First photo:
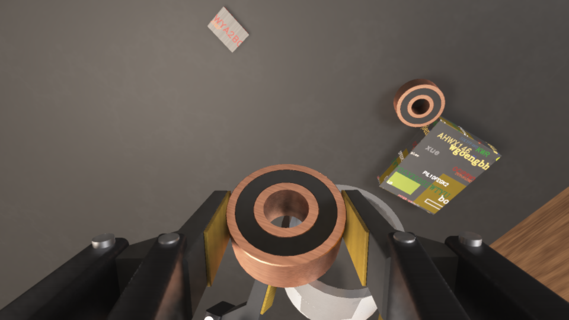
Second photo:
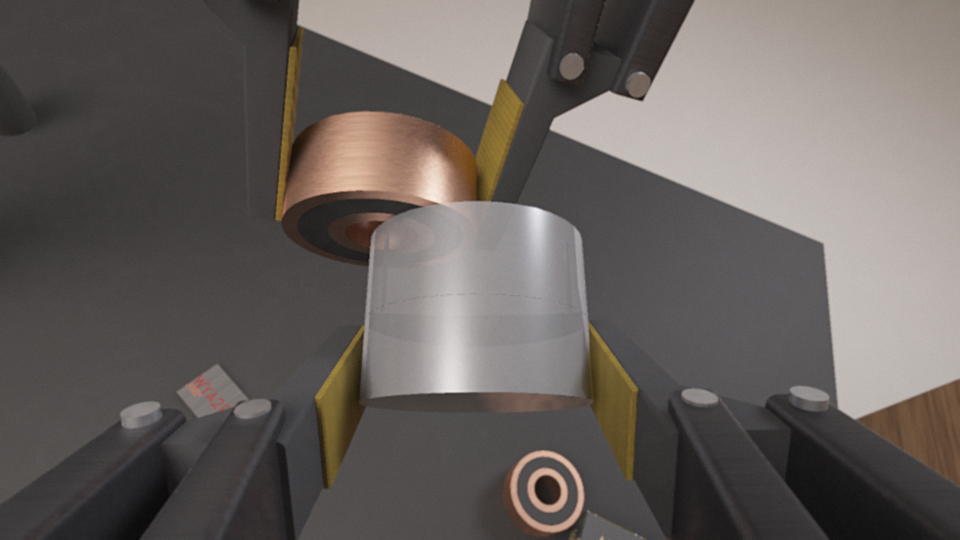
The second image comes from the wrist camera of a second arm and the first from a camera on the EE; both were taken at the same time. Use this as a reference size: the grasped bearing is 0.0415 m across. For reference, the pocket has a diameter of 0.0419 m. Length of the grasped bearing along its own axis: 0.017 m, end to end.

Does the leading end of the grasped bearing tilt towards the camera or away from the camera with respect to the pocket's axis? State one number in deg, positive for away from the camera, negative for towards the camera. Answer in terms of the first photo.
0.0
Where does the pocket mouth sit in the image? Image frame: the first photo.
[342, 233]
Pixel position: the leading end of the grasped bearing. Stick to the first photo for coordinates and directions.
[286, 232]
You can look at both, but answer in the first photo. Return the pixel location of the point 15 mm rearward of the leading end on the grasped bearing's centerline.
[286, 211]
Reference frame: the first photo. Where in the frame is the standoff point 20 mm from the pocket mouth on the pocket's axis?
[350, 203]
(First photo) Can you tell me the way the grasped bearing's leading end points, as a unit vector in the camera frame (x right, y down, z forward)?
[0.01, 0.68, 0.73]
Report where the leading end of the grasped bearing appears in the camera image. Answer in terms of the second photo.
[382, 236]
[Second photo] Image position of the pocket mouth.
[476, 249]
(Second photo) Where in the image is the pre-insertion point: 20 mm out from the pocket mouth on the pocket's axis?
[476, 173]
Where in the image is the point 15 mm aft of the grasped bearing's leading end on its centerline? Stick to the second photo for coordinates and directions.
[386, 175]
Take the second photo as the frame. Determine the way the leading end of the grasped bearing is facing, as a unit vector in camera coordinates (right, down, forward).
[0.00, 0.94, -0.34]
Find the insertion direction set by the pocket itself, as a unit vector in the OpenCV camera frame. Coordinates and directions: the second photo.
[0.00, 0.94, -0.34]
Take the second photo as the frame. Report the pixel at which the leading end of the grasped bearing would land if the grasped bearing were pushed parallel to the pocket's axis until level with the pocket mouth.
[382, 236]
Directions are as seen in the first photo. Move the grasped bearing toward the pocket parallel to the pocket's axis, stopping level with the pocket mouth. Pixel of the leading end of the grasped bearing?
[286, 233]
